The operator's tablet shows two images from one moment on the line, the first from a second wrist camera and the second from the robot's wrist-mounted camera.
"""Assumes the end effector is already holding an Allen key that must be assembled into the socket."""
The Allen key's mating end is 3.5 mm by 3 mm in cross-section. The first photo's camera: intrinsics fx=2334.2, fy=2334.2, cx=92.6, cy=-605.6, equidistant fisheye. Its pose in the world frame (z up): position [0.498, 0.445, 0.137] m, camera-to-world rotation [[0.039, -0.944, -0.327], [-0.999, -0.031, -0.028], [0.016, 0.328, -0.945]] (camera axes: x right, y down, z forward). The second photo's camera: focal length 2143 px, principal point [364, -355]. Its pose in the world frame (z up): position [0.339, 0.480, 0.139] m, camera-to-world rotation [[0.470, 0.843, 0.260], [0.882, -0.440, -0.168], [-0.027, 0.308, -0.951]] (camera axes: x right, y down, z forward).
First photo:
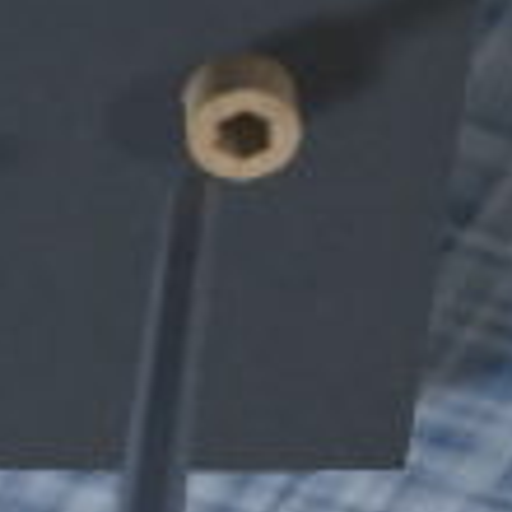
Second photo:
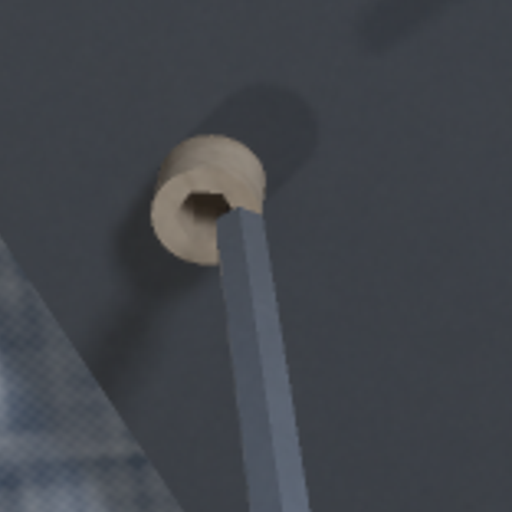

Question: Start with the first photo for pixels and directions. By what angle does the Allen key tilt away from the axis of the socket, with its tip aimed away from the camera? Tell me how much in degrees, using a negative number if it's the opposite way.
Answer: 7.8
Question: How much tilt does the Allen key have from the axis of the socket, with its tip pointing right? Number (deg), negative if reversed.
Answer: 6.1
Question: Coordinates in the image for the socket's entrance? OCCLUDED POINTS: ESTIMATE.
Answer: [244, 135]
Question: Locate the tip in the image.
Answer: [192, 193]
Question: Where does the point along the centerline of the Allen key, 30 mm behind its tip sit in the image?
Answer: [154, 480]
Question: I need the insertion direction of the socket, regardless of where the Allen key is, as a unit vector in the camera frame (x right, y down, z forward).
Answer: [-0.02, -0.33, 0.94]
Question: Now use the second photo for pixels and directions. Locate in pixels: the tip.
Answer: [239, 226]
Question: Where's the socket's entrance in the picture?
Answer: [206, 216]
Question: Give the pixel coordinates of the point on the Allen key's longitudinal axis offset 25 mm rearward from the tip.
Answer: [278, 504]
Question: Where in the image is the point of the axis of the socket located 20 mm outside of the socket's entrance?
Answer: [172, 408]
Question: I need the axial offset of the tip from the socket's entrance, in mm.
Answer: 5 mm
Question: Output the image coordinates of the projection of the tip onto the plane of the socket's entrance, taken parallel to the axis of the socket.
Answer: [245, 184]
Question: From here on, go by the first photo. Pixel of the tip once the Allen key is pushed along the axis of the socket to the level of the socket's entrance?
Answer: [189, 146]
